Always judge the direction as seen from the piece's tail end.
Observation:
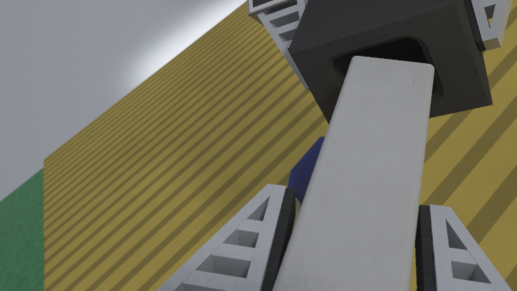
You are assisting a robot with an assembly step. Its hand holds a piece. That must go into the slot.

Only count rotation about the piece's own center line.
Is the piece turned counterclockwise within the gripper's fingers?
Yes
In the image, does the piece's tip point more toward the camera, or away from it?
Away
